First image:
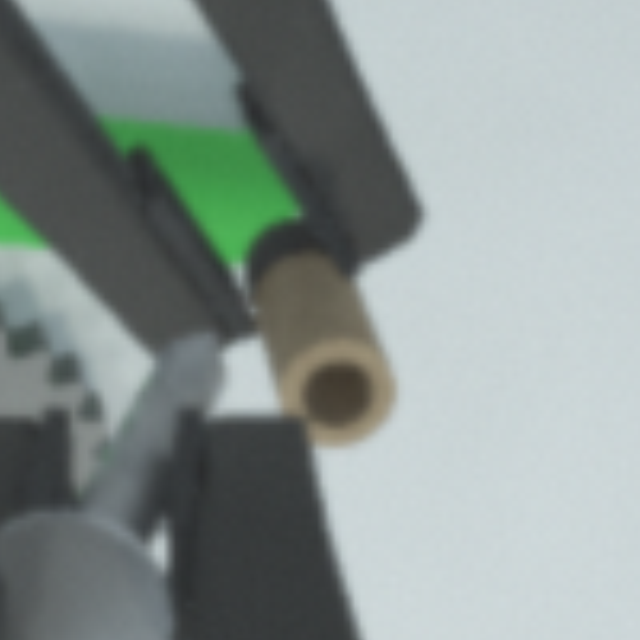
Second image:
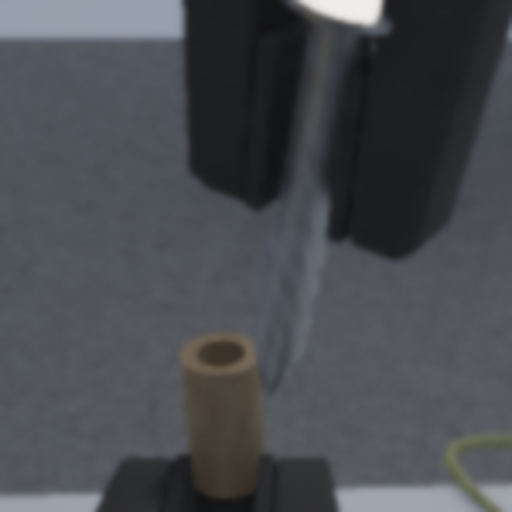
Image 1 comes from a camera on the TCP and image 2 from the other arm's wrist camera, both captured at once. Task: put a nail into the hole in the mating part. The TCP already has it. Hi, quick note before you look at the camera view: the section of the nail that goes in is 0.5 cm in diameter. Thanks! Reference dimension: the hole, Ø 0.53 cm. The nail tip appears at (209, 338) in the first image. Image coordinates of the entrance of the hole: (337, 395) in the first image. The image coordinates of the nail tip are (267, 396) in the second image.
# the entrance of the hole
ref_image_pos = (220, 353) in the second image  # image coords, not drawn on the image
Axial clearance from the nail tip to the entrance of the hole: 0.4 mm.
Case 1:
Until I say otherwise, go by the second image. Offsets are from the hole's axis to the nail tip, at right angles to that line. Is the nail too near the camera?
Yes
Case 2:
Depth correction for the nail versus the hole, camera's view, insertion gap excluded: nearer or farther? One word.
farther
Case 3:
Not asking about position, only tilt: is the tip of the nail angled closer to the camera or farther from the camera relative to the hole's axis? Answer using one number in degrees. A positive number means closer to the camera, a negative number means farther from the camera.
-13
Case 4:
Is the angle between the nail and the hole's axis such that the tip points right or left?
Left
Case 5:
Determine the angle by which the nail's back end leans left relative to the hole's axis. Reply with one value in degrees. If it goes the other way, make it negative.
-9
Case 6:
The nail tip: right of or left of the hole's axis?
Right
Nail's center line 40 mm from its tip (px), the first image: (84, 580)
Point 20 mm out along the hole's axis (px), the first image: (383, 530)
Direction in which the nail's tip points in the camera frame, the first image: [0.11, -0.38, 0.92]
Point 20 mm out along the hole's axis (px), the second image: (209, 175)
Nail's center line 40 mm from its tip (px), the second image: (341, 34)
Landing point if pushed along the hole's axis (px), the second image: (267, 399)
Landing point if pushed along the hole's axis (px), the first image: (209, 335)
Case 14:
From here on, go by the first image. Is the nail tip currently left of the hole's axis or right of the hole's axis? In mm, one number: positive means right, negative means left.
-7.5
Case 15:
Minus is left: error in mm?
-7.5 mm
